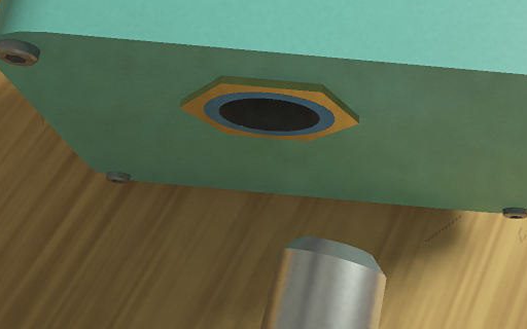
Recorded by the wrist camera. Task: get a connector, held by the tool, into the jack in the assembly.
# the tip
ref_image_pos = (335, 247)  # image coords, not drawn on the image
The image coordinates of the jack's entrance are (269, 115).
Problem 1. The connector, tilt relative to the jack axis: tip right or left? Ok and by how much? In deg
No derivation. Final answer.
10 degrees right
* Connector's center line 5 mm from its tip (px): (327, 287)
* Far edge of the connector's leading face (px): (333, 253)
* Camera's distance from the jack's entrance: 9.3 cm
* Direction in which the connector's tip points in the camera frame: [0.25, -0.86, 0.44]
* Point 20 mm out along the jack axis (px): (255, 262)
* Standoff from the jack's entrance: 17.2 mm
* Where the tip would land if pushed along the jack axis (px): (340, 122)
